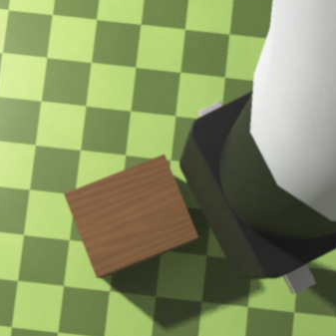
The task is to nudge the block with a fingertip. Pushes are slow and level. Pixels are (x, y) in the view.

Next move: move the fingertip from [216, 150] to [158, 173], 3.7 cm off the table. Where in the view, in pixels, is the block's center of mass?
[131, 219]

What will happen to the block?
It slides, and turns counterclockwise by about 10° (seen from above).
